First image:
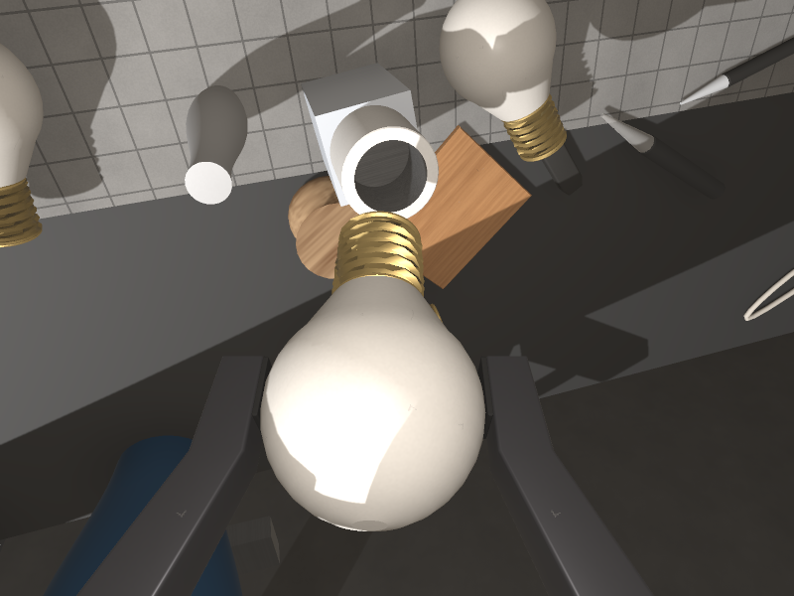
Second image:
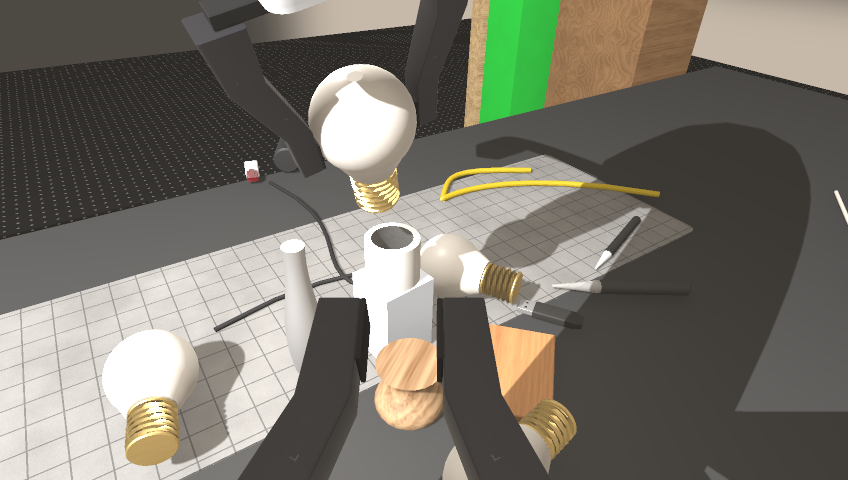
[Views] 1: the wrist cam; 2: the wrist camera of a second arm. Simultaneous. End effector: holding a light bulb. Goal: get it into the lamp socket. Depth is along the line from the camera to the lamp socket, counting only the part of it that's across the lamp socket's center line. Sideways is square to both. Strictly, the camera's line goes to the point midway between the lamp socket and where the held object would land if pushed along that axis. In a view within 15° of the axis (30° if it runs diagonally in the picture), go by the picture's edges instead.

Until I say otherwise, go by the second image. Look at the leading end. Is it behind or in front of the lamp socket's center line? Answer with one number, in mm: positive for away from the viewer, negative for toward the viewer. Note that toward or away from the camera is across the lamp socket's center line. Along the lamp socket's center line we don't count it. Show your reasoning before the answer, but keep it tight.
The second image: leading end at [377, 196], lamp socket at [392, 237]
The first image: leading end at [380, 240], lamp socket at [391, 177]
Let g be the gap along the axis, d the offset away from the second image's camera, and s the offset to the right in the second image
s ≈ -8.2 mm
In the second image it looks 23.2 mm out along the axis: 0.83 g + 0.55 d + 0.01 s = 23.2
In the first image it looks -13.3 mm across the axis (right is positive): 0.82 d + 0.57 s = -13.3
Solving: g = 35.0 mm, d = -10.5 mm
Answer: -10.5

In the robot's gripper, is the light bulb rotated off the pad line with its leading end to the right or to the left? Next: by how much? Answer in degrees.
0°

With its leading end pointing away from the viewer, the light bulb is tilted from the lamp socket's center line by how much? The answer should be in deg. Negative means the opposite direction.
21

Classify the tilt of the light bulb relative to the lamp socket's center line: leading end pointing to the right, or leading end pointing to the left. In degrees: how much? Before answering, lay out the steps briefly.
Leading end at [377, 196]
50 mm back along its center line: [365, 131]
If it were straight, that would be at [375, 112]
The difference has a component of 9.6 px to the left
At about 1.99 px/mm, that's 9.6 / 1.99 = 4.8 mm
Its rear end leans asin(4.8 / 50) = 6° that way, so its leading end points to the right
Answer: 6° right
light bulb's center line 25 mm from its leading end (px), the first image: [378, 304]
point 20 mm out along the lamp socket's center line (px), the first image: [405, 199]
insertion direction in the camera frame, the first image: [-0.25, -0.55, 0.80]
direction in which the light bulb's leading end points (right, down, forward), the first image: [0.00, -0.77, 0.63]
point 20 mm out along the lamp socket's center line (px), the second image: [392, 209]
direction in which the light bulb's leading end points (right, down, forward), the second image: [0.04, 0.57, 0.82]
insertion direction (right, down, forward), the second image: [-0.03, 0.83, 0.56]
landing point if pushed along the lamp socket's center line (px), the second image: [379, 247]
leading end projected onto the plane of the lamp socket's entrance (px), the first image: [359, 196]
